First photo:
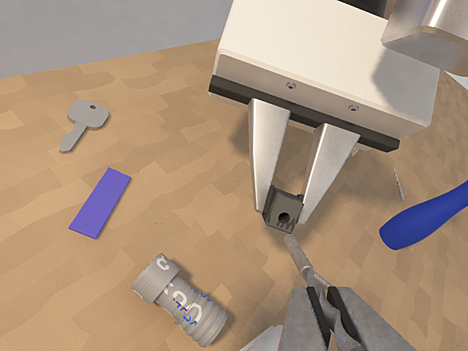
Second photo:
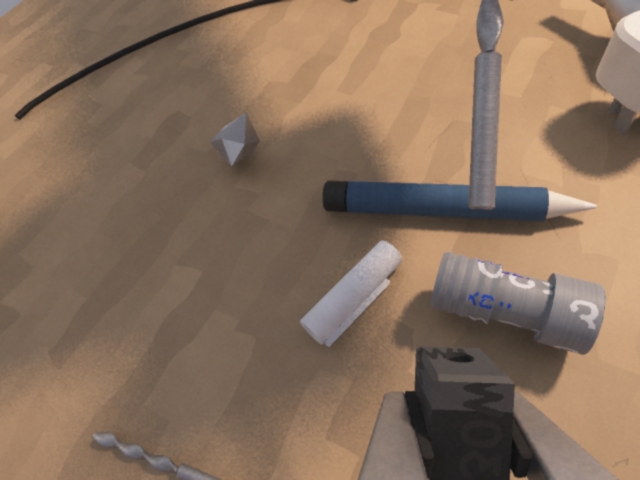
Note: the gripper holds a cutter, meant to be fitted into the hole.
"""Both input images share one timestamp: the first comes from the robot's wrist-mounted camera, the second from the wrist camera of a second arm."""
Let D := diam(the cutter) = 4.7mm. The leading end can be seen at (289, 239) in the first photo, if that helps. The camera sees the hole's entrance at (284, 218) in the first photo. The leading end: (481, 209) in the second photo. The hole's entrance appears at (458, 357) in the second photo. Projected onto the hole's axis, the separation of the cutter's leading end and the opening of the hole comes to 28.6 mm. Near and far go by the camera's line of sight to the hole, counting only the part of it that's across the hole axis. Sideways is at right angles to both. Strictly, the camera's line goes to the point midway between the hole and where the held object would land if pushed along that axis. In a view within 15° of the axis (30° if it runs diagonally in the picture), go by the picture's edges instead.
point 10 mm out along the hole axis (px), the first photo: (288, 224)
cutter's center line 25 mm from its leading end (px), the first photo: (305, 267)
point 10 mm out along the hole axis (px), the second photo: (460, 306)
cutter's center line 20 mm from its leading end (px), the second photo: (486, 101)
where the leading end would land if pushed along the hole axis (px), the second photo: (474, 356)
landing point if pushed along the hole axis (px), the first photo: (277, 217)
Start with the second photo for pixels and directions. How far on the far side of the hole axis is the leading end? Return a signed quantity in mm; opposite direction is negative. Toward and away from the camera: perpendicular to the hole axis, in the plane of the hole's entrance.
1.9
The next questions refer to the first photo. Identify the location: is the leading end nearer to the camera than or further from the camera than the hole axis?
nearer
